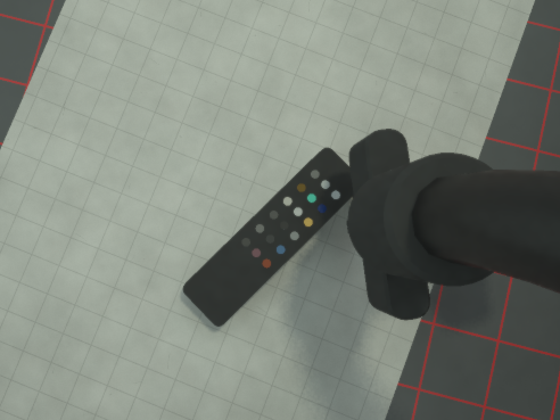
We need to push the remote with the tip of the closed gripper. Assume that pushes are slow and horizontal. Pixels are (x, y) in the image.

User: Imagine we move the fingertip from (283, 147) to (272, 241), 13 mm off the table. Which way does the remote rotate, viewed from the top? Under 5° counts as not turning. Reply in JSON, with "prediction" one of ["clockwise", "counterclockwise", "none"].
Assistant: {"prediction": "clockwise"}
